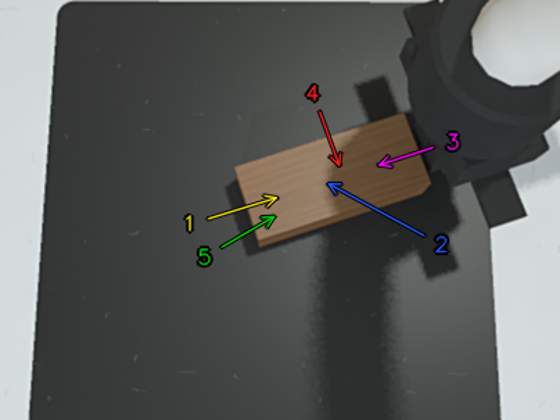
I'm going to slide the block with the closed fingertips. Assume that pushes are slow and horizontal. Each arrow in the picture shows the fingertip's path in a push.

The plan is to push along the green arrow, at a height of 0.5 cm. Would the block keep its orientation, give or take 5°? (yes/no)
yes
